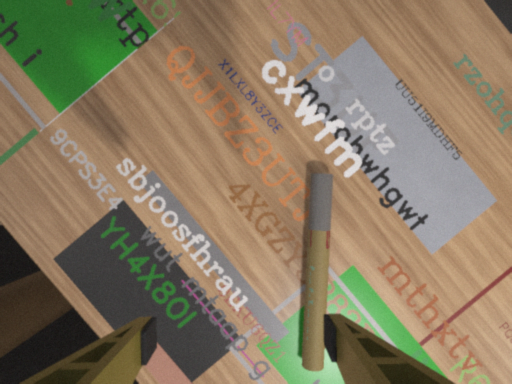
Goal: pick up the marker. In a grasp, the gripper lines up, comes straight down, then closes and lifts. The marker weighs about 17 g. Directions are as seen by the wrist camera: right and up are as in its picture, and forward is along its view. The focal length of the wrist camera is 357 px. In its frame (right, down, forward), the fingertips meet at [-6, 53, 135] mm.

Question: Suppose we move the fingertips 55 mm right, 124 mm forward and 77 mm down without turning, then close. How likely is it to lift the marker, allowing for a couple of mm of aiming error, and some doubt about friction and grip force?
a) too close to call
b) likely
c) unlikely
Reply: a
